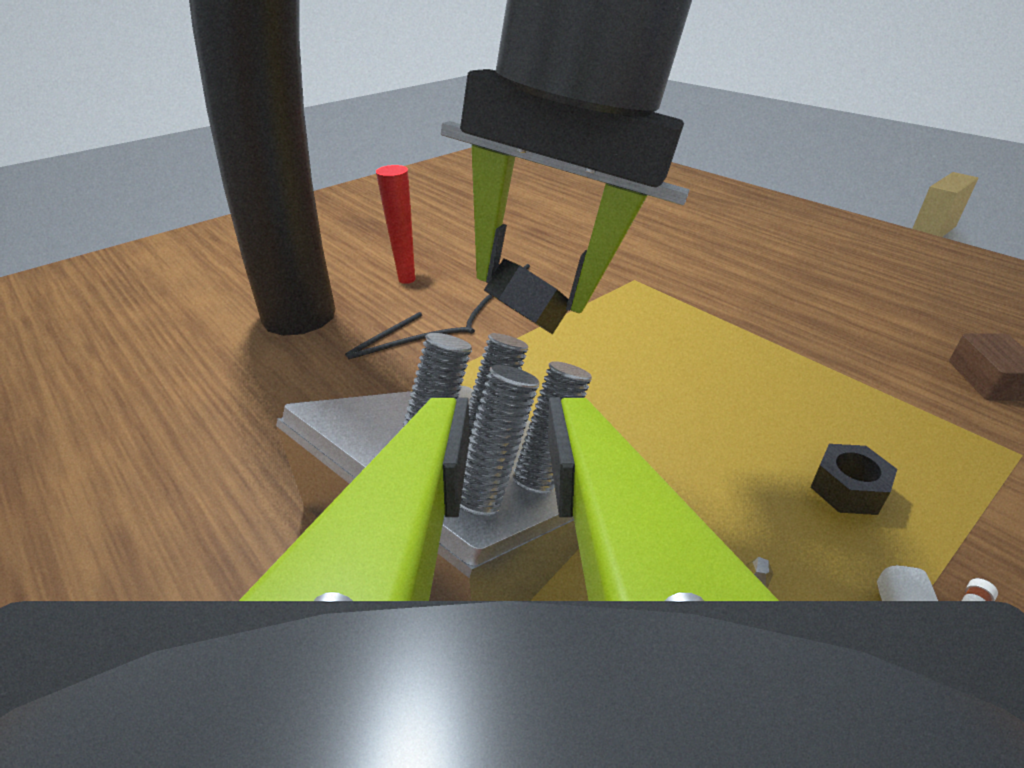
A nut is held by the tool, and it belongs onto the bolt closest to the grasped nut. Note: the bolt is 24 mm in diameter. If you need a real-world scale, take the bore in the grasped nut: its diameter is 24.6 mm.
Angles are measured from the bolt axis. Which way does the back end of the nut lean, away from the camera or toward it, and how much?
Away from the camera, 10.4 degrees.

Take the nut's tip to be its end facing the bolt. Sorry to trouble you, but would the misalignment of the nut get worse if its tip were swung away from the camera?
No

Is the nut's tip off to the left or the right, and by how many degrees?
The left, 15.8°

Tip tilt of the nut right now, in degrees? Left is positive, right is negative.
+15.8°

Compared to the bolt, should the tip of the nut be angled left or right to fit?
Right.
